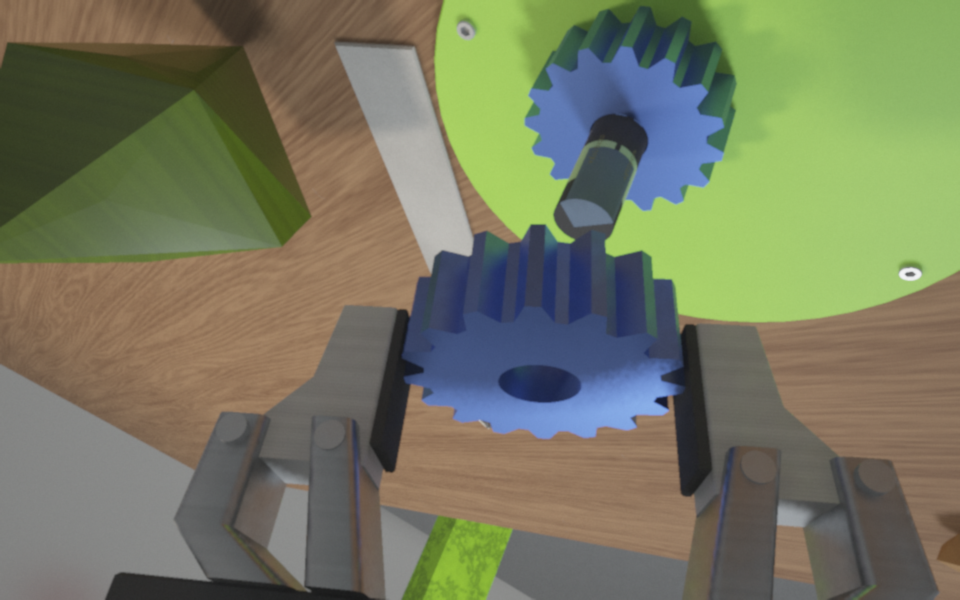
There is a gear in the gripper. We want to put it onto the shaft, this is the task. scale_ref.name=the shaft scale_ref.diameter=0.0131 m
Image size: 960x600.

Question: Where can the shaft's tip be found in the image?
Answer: [582, 222]
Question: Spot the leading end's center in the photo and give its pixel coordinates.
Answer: [543, 310]
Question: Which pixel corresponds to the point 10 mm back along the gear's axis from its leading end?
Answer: [540, 359]
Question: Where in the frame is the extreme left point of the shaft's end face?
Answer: [553, 210]
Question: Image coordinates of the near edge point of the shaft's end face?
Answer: [591, 202]
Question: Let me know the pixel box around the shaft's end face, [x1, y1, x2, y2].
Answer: [553, 199, 613, 243]
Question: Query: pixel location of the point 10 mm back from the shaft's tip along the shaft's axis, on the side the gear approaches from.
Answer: [567, 257]
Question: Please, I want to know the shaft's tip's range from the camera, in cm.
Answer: 13.0 cm
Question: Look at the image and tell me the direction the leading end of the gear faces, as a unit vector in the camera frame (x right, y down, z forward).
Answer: [0.10, -0.83, 0.55]
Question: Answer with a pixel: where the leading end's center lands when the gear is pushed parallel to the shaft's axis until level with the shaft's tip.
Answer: [589, 203]
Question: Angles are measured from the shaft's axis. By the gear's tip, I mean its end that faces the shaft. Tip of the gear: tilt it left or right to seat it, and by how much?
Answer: Right by 16.6°
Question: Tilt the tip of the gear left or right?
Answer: Right
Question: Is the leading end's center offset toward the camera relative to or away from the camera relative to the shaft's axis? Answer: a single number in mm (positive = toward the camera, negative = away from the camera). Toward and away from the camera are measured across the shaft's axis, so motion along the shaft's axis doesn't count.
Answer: 6
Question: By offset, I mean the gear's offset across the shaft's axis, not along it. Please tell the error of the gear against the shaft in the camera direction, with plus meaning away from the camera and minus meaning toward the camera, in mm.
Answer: -6 mm
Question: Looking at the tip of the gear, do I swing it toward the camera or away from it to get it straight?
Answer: Toward
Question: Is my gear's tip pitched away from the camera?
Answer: Yes.
